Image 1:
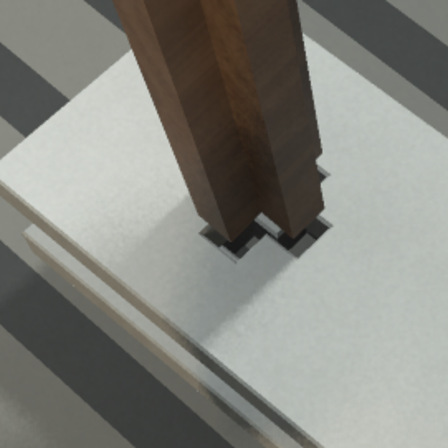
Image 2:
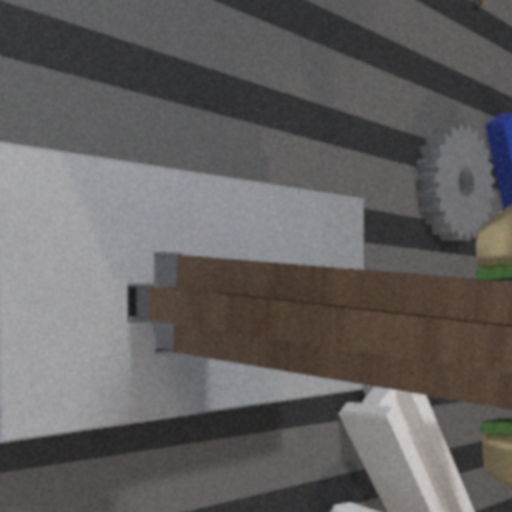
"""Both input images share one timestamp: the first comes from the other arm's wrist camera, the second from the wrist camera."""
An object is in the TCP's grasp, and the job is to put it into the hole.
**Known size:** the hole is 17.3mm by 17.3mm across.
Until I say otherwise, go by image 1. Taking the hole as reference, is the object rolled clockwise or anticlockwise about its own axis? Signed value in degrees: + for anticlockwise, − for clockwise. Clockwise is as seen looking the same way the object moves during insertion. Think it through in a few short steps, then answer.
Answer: Across its leading end, its midline runs from (221, 227) to (302, 149)
Matched to the hole, that would run from (221, 227) to (301, 148)
So it's rolled about 1° clockwise
=> -1
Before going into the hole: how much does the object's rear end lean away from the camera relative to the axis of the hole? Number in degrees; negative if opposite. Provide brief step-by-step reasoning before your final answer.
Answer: Leading end at (262, 187)
30 mm back along its center line: (220, 39)
If it were straight, that would be at (225, 20)
The difference has a component of 17.4 px nearer to the camera
At about 7.72 px/mm, that's 17.4 / 7.72 = 2.3 mm
Its rear end leans asin(2.3 / 30) = 4° that way, so its leading end points further from the camera
=> -4
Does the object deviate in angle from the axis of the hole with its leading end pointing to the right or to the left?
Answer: right
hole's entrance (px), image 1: (265, 203)
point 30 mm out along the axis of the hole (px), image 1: (231, 44)
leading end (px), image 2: (183, 303)
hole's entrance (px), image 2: (170, 302)
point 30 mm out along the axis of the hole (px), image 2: (295, 306)
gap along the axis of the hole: 3.6 mm
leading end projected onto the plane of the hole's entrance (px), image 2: (170, 302)
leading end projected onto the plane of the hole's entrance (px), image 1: (265, 203)
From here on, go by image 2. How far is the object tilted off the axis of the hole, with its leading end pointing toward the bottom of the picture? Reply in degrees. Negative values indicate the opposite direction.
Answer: -4
